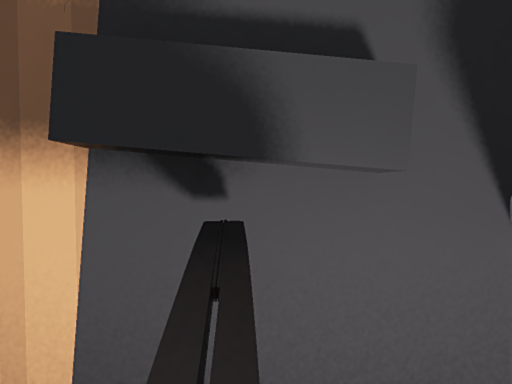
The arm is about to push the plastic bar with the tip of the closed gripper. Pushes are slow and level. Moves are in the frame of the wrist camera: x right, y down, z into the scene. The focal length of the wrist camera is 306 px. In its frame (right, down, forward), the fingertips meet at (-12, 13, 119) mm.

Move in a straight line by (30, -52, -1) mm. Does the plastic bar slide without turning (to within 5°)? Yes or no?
No

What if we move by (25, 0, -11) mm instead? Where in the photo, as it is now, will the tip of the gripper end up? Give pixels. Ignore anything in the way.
(291, 229)

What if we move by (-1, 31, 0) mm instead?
(222, 305)

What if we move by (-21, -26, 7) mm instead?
(174, 161)

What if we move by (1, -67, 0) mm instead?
(226, 53)
